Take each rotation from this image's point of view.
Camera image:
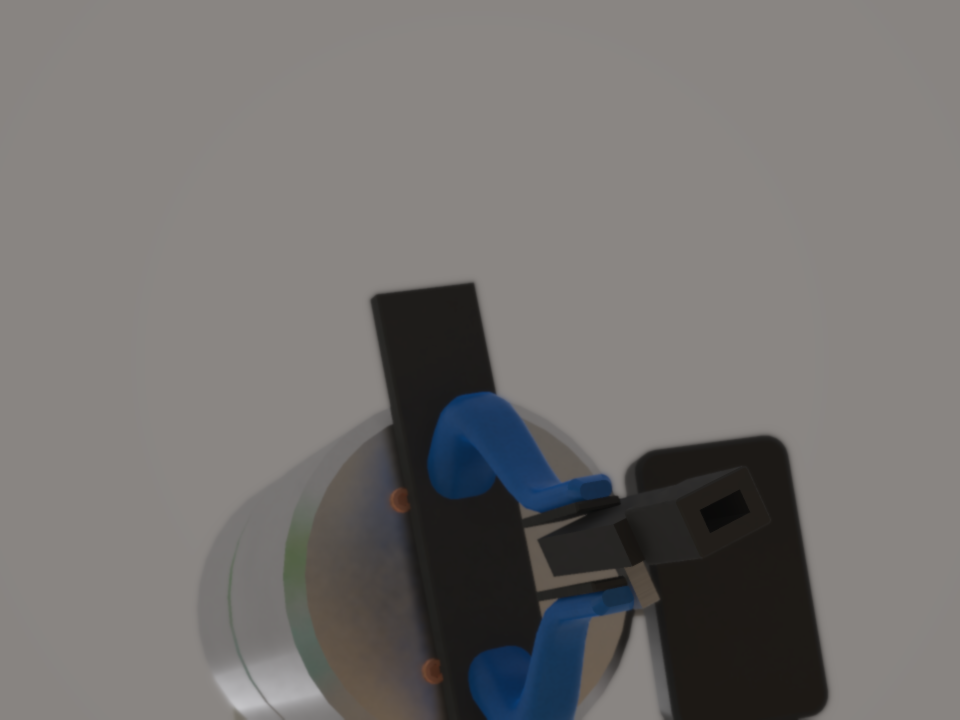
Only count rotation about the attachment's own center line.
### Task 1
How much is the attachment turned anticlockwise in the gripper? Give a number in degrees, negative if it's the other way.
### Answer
14.5
